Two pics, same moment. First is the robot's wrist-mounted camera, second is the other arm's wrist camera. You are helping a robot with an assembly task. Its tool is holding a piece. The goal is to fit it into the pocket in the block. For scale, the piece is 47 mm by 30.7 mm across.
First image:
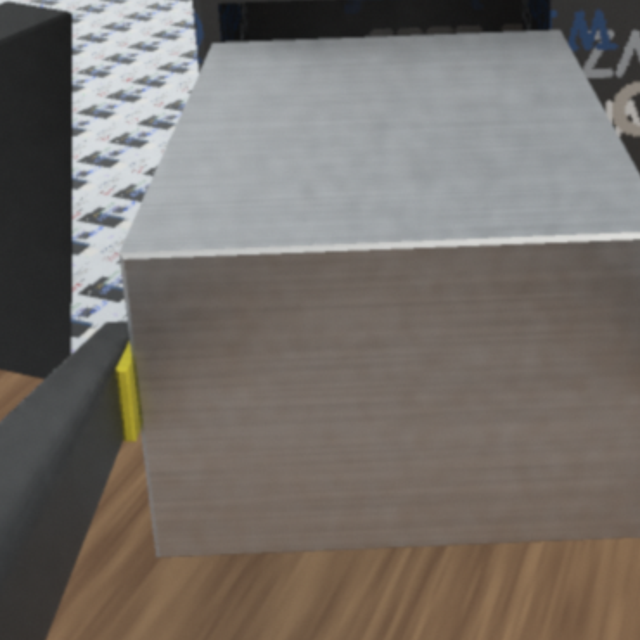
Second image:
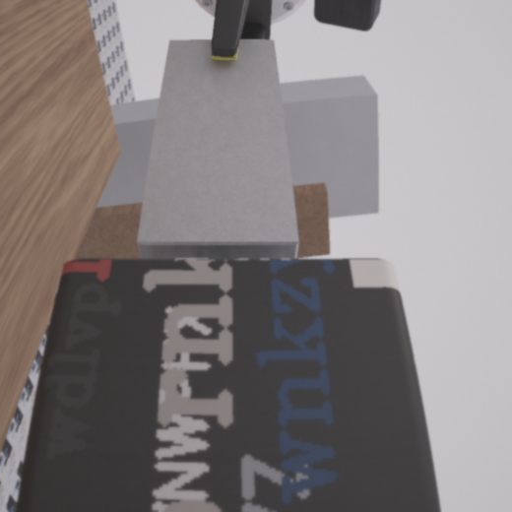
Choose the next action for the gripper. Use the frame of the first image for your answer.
It's lined up and straight, so push it straight in.
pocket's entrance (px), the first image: x=388, y=105
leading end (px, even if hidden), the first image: x=391, y=144
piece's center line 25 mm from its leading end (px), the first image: x=393, y=204
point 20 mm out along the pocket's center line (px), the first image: x=390, y=143
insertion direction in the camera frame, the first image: [-0.03, -0.40, 0.92]
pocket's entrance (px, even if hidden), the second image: x=220, y=391
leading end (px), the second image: x=219, y=313
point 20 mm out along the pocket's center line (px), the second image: x=221, y=310
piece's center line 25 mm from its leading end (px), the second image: x=220, y=229
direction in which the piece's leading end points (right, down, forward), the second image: [0.00, 0.74, -0.67]
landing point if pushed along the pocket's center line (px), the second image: x=218, y=391
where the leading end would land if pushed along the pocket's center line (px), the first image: x=389, y=107
